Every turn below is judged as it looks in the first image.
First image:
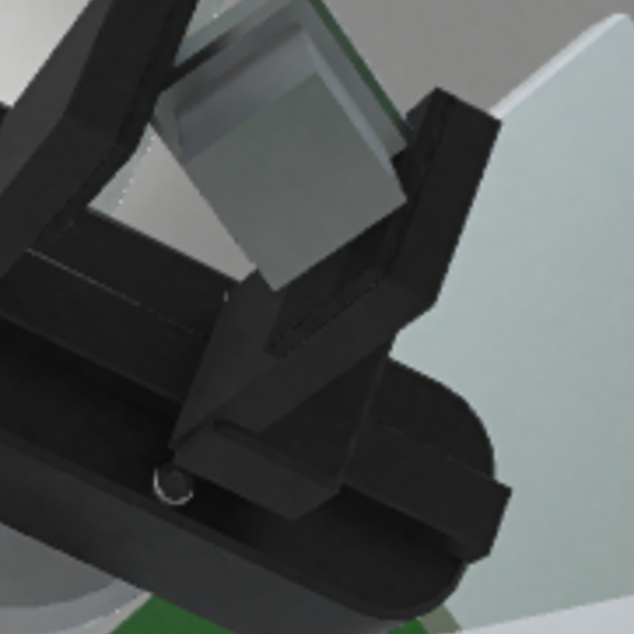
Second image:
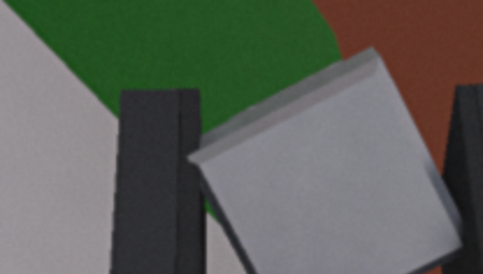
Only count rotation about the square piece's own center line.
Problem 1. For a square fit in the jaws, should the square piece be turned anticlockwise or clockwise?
Anticlockwise
